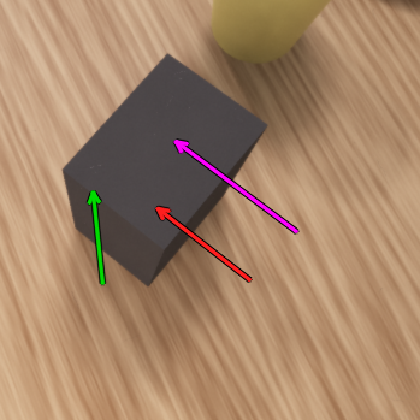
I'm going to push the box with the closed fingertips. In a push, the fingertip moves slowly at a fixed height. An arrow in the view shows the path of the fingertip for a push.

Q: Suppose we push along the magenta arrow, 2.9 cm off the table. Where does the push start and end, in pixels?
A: From (296, 231) to (176, 141)

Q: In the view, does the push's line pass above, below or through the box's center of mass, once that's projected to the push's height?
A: Above it

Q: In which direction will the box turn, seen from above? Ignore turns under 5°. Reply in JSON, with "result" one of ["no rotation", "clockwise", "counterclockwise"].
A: {"result": "counterclockwise"}
